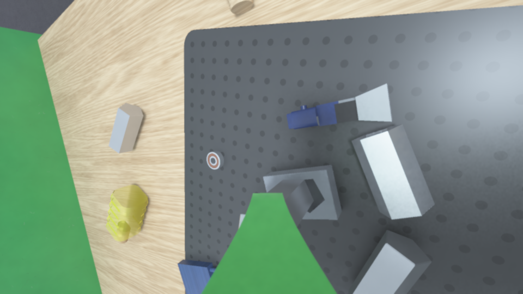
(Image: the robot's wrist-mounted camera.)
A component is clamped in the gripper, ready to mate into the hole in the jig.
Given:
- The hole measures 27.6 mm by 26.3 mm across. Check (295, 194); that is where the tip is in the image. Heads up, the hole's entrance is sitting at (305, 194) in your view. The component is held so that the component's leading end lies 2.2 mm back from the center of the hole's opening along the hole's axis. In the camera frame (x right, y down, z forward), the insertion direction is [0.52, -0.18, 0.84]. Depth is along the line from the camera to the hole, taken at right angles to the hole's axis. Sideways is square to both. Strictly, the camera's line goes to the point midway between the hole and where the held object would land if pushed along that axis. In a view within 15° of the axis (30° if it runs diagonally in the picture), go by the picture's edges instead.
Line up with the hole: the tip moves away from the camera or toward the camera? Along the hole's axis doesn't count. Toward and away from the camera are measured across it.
Toward

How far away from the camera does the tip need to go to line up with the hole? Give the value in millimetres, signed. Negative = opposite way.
-4.7

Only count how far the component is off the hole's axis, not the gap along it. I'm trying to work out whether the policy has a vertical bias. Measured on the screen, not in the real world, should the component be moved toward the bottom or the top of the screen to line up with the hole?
Bottom

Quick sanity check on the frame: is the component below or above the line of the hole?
Above

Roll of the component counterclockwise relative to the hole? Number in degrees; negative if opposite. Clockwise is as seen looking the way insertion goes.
-6

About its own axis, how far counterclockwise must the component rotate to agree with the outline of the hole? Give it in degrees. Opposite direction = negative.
+6

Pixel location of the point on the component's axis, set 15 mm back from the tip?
(288, 201)

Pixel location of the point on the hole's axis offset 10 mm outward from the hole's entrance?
(300, 199)

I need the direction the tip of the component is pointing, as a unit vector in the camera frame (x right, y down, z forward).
[0.45, -0.16, 0.88]

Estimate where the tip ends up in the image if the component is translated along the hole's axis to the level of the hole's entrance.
(296, 193)

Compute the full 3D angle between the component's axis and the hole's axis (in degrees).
5°
